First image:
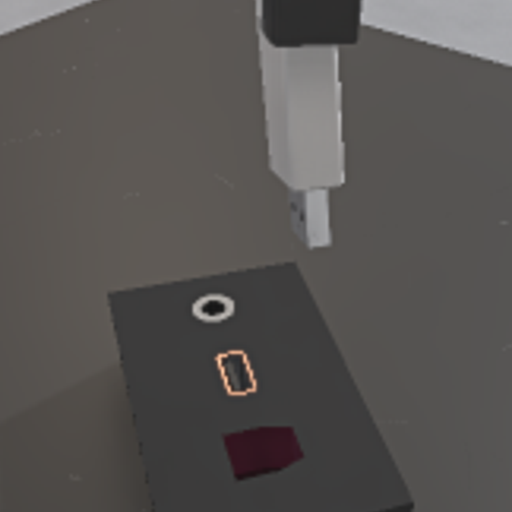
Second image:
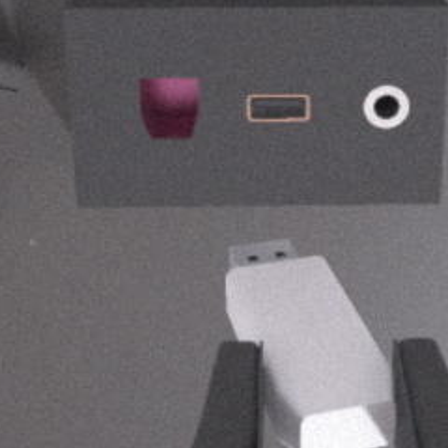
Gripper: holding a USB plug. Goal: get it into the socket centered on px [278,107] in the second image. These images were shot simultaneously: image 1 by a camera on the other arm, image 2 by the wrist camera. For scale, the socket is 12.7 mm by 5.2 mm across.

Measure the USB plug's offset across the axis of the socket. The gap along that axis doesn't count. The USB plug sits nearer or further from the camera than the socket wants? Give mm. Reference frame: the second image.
Further, 16.1 mm.
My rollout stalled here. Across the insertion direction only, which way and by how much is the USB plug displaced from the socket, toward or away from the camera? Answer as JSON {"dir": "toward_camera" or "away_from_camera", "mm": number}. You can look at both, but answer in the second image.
{"dir": "away_from_camera", "mm": 16.1}
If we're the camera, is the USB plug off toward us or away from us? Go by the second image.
away from us
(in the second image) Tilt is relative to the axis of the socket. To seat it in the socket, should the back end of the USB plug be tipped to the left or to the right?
left
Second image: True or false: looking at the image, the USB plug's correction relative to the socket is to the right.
True
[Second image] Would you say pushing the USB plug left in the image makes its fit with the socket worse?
Yes
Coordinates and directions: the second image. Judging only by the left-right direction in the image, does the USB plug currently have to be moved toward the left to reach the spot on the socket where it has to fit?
No
